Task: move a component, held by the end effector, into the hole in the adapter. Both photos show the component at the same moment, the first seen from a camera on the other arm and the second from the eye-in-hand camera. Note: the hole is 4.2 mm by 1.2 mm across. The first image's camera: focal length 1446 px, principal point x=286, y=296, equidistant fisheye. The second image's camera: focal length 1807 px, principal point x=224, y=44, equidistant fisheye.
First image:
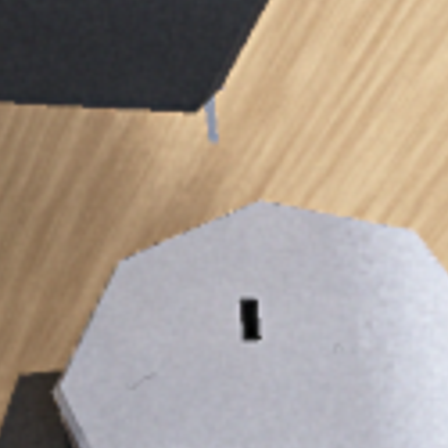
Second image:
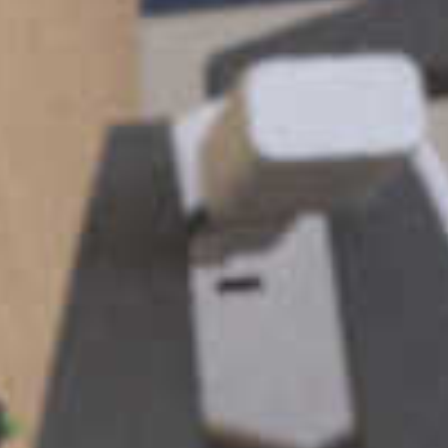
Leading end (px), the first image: x=212, y=123
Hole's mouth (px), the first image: x=249, y=319
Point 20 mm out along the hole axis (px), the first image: x=229, y=151
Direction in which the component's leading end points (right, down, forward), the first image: [0.02, 0.44, 0.90]
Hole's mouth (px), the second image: x=239, y=285
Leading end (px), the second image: x=203, y=265
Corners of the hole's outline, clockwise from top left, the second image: x=216, y=280, x=260, y=276, x=262, y=289, x=218, y=293
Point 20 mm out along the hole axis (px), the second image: x=232, y=250
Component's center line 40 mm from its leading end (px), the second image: x=304, y=145
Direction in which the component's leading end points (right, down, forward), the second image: [-0.17, 0.30, 0.94]
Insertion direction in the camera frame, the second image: [0.04, 0.27, 0.96]
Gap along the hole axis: 21 mm
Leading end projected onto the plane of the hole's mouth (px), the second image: x=213, y=298
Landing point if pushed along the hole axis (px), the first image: x=235, y=296

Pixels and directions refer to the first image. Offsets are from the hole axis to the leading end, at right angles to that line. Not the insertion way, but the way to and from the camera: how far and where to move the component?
3 mm closer to the camera

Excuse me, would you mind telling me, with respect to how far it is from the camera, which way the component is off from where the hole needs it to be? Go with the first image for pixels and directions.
Too far from the camera

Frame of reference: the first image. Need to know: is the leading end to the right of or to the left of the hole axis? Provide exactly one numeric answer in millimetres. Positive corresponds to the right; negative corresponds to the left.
-1

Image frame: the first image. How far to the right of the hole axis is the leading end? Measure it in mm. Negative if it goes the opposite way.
-1

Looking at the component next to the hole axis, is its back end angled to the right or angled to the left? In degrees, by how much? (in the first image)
Hard to tell from this view: probably between 14° left and 18° right. A closer look or another angle would help.

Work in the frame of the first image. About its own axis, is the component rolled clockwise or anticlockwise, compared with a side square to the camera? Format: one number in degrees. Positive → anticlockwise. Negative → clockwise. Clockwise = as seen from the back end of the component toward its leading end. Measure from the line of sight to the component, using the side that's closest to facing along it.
-1

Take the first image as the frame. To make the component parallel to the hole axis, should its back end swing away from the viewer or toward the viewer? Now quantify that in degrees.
Can't tell exactly from this view: somewhere between 9° toward and 23° away. I'd look again from closer, or from another side.

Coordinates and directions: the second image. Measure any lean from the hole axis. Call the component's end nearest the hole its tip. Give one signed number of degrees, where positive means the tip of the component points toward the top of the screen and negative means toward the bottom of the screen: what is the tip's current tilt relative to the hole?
-2

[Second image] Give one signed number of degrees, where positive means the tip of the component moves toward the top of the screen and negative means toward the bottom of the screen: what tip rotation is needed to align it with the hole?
2
